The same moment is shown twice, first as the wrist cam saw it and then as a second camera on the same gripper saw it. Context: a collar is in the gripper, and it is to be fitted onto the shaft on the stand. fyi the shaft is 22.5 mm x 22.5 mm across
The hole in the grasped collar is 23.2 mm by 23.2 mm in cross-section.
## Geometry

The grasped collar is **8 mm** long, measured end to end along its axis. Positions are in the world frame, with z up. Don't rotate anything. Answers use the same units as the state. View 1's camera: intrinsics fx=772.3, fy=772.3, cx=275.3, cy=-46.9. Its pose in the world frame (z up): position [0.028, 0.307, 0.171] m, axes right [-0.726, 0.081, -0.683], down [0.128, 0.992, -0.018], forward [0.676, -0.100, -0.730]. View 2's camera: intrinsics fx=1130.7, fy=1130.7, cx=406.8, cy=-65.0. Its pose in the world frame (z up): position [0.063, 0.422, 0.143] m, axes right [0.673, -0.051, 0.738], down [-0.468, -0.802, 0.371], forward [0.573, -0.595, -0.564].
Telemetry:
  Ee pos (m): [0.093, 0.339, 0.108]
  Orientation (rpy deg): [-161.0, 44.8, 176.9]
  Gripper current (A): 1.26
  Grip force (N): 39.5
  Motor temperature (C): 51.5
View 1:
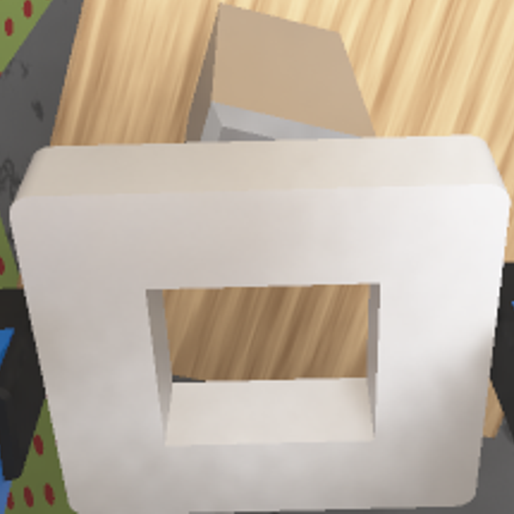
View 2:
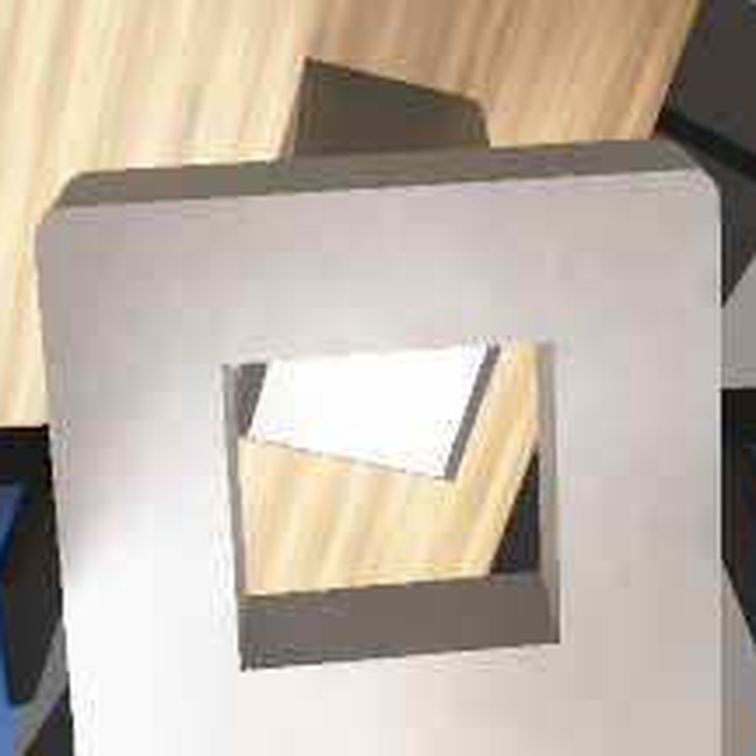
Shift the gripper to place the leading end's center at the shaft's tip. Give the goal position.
[0.100, 0.330, 0.098]
